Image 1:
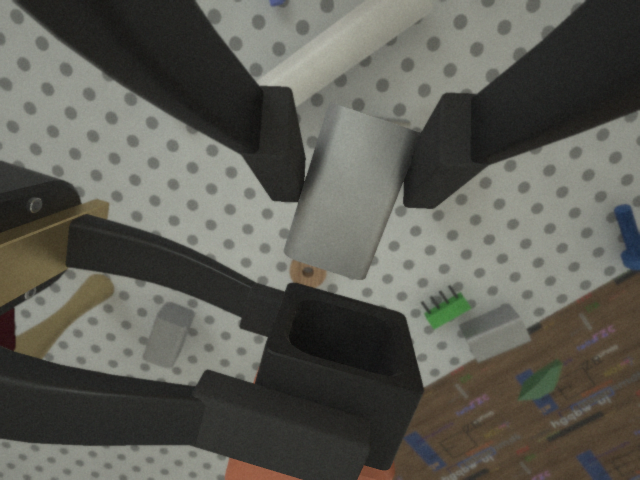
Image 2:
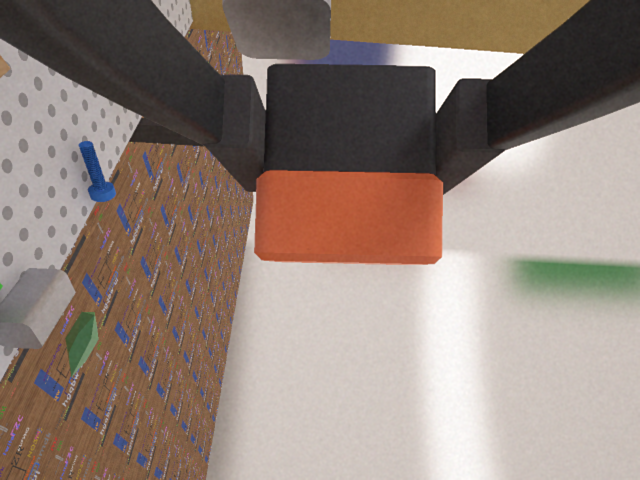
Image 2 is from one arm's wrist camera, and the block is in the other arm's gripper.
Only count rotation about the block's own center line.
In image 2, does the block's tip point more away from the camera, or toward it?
Toward
